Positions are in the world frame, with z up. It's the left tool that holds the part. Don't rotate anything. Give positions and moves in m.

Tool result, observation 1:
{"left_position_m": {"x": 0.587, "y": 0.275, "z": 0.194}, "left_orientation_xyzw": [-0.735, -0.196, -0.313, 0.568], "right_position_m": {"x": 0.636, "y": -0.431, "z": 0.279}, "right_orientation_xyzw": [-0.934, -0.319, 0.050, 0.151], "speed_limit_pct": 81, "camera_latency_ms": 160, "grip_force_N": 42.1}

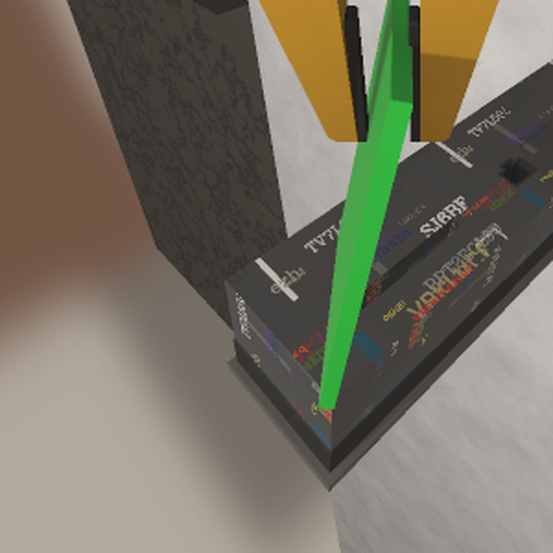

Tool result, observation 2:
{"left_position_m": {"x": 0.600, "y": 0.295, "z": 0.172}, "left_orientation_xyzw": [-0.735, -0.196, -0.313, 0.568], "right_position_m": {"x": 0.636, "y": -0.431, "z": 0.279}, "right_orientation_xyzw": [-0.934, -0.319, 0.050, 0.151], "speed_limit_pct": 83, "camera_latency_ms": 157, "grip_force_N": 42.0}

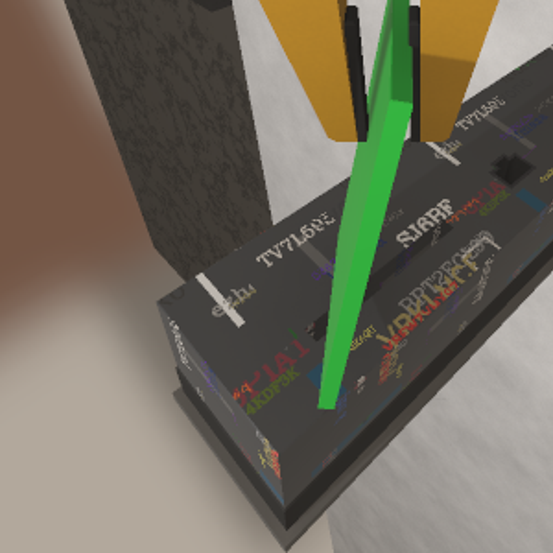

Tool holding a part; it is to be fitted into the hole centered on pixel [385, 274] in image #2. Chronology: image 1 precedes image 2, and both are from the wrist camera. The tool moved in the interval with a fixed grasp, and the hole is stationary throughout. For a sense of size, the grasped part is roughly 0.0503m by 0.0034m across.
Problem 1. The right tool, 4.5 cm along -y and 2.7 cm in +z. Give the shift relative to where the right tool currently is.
{"x": 0.000, "y": -0.045, "z": 0.027}
